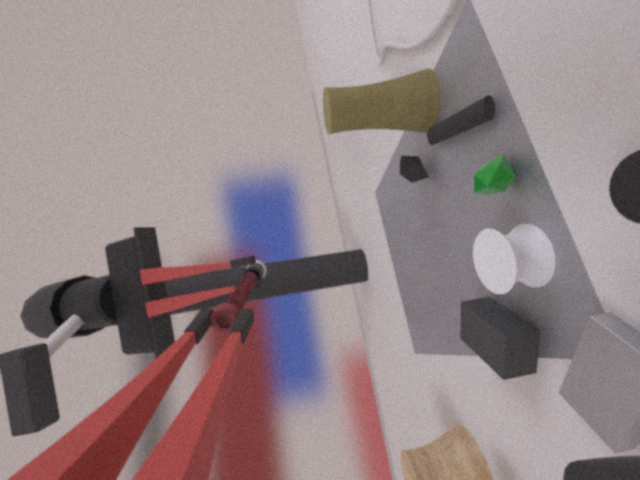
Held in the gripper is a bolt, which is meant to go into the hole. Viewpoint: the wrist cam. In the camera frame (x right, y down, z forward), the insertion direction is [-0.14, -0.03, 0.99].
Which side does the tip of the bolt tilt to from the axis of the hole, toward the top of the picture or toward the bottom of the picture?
Up

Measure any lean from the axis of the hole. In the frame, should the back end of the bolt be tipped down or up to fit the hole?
up

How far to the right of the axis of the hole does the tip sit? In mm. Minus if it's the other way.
0.6

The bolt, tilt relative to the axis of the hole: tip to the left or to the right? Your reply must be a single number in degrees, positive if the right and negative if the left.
9

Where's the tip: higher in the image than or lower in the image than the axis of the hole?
Higher
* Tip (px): (250, 278)
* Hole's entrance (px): (252, 276)
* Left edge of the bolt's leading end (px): (243, 278)
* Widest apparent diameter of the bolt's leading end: 14 px
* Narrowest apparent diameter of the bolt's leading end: 12 px
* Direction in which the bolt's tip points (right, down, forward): [0.02, -0.28, 0.96]

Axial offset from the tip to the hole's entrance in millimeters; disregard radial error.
Can't tell exactly when looking along the axis: about 1 to 28 mm. A side view would settle it.
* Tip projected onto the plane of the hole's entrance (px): (253, 274)
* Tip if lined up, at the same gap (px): (249, 280)
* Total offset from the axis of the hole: 1.7 mm
